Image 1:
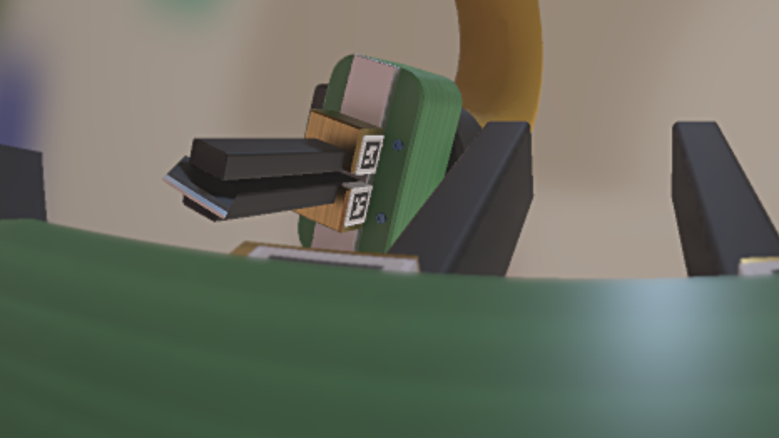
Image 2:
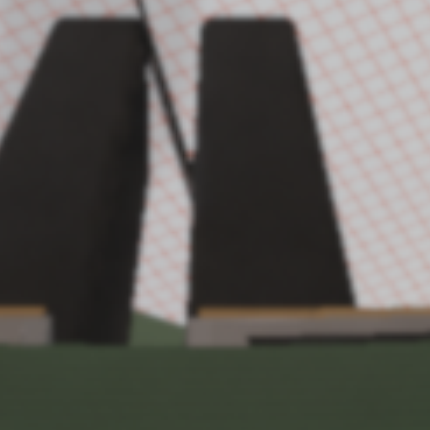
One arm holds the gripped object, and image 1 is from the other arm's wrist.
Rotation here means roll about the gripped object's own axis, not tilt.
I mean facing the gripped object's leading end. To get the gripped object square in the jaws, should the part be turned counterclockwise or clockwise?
Counterclockwise

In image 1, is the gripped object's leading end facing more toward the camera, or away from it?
Toward
